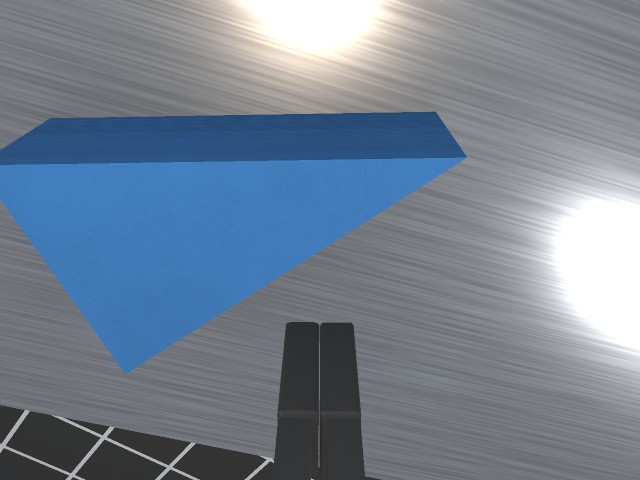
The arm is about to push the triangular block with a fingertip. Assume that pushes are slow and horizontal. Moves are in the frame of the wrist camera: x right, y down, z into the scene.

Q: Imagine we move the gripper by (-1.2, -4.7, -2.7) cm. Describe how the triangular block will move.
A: It slides, and turns counterclockwise by about 45° (seen from above).
